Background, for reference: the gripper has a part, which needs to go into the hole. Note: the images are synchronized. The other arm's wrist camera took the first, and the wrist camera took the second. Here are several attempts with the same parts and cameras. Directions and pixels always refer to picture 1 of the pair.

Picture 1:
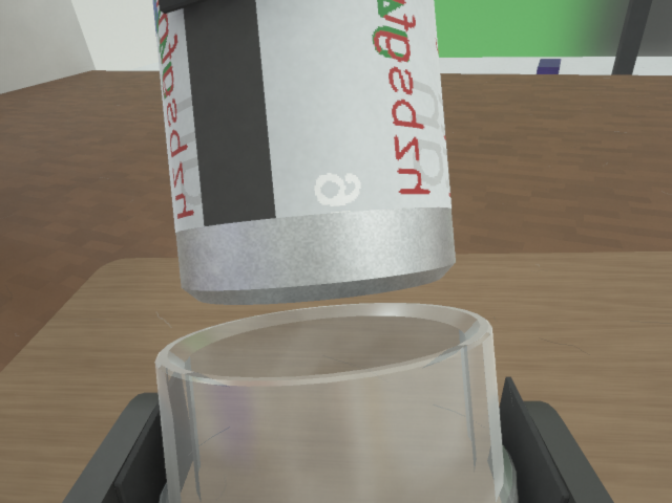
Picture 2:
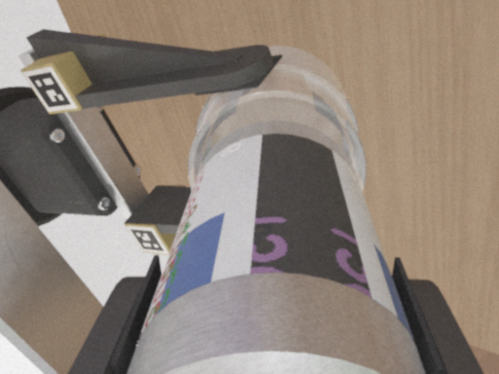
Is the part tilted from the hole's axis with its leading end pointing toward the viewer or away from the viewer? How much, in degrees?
0 degrees
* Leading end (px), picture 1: [321, 284]
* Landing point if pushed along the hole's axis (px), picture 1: [325, 329]

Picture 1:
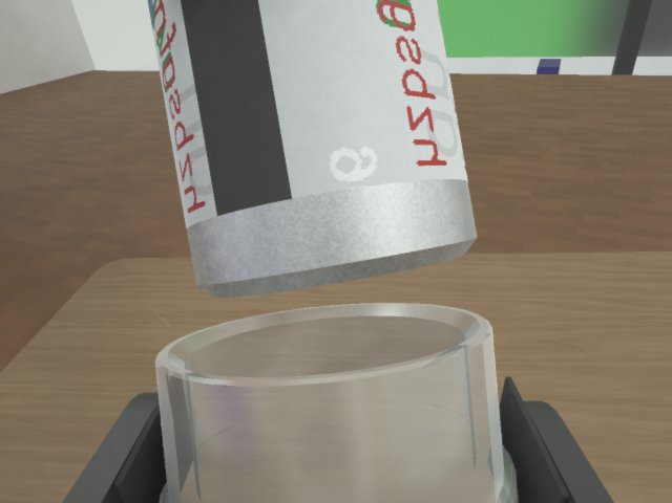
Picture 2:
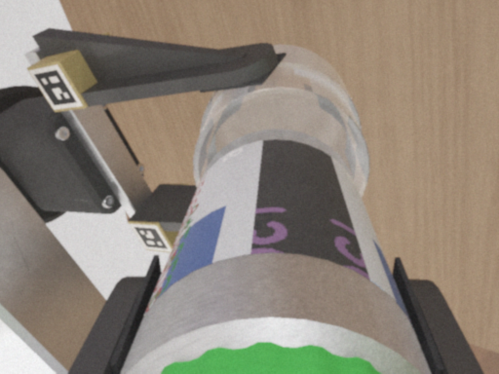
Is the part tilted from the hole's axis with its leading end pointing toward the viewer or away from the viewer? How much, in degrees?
1 degree toward
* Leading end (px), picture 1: [338, 273]
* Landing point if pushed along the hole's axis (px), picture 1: [344, 330]

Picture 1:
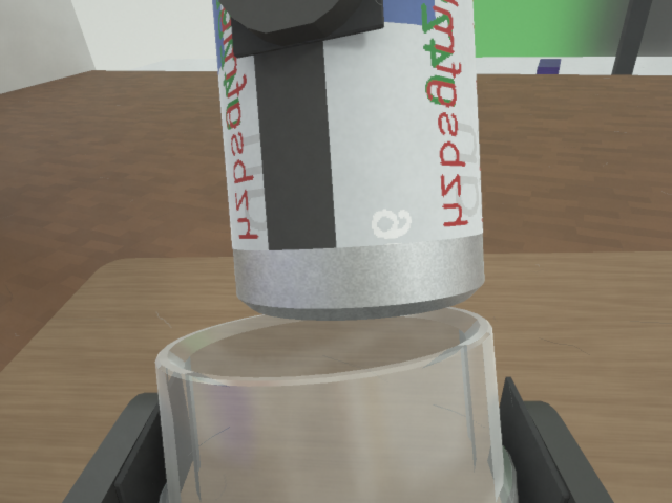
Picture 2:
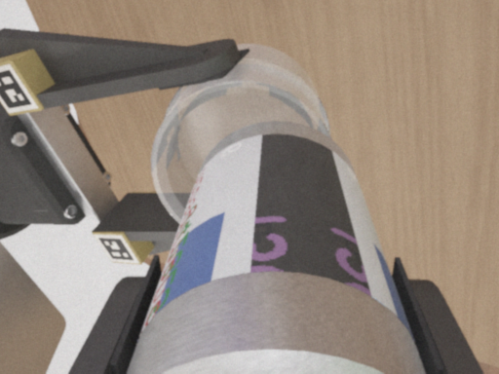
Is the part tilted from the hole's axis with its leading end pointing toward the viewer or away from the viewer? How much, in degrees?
3 degrees away
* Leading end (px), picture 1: [359, 294]
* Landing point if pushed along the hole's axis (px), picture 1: [361, 317]

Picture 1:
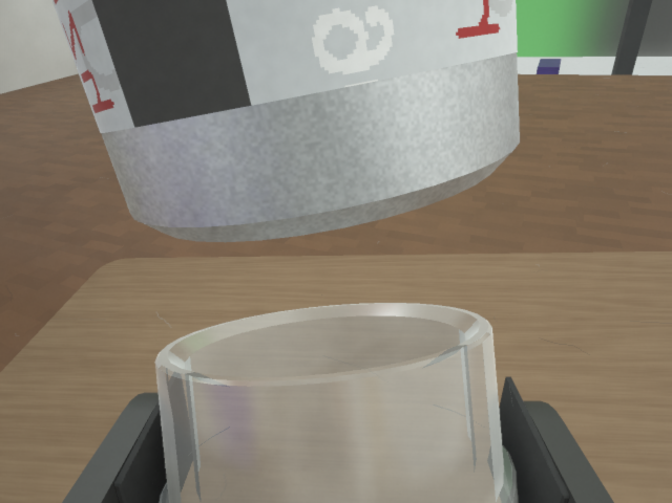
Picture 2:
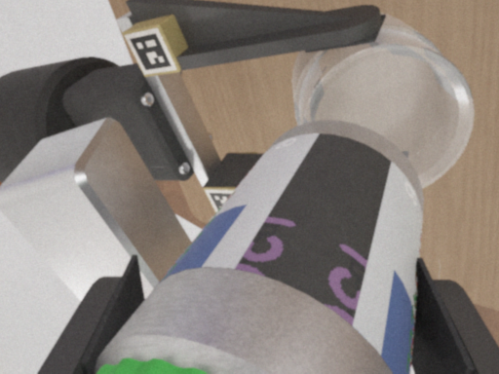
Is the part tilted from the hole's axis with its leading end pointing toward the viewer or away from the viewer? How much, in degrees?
19 degrees away
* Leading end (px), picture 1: [325, 180]
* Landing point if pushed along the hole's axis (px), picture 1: [341, 359]
